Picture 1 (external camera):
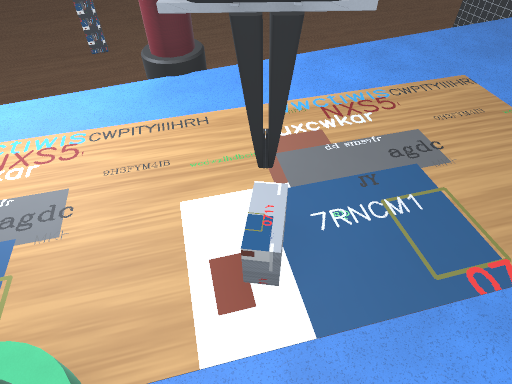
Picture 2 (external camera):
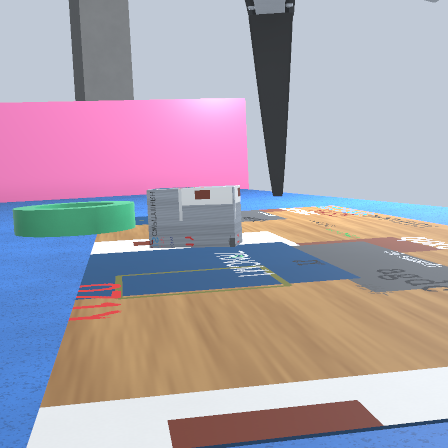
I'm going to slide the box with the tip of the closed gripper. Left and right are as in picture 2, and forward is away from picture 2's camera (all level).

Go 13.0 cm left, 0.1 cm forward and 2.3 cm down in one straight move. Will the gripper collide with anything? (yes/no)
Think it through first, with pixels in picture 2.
Path of the gripper's tip: (277, 196) to (96, 237)
Height above the table: 3.3 cm to 0.9 cm
After 2.4 cm, a finger hits the box at (238, 185).
Answer: yes
